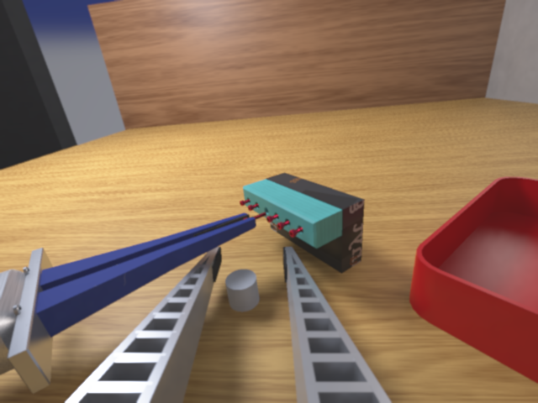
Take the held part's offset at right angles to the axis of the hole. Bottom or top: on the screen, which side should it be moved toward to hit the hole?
top
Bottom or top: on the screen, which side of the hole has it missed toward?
bottom
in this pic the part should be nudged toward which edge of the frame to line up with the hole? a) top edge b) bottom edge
a
